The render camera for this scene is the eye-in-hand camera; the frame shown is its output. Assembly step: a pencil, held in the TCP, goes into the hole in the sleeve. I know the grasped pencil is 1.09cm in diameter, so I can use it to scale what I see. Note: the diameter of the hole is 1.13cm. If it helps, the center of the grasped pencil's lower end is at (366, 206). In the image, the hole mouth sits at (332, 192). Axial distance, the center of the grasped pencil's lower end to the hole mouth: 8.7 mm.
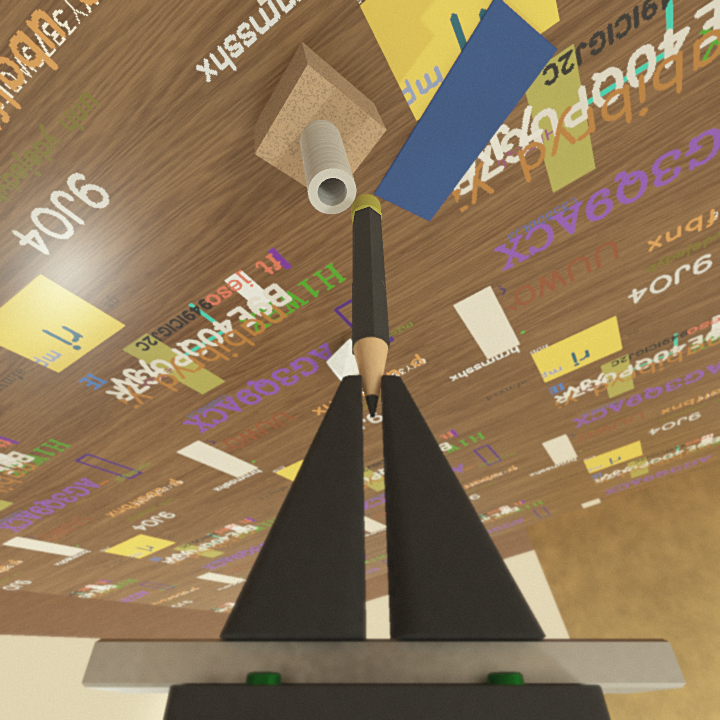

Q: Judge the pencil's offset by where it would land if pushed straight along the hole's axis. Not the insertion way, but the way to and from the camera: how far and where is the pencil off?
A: 4.5 mm too far from the camera
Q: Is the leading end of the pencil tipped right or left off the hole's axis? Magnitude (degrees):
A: right, 8 deg
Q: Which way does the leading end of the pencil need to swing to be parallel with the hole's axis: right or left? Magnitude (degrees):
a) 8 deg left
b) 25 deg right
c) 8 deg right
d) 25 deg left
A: a
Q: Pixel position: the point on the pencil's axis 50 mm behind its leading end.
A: (368, 295)
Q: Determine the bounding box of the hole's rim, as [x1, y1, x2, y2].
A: [317, 177, 347, 205]
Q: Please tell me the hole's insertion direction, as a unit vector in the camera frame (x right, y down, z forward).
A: [-0.15, -0.75, 0.64]
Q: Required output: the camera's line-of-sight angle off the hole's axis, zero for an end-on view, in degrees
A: 29 deg
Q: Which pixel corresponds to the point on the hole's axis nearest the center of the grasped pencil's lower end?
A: (335, 204)
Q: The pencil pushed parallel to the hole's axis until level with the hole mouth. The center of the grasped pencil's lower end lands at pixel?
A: (362, 194)
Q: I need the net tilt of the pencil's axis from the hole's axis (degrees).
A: 9 deg
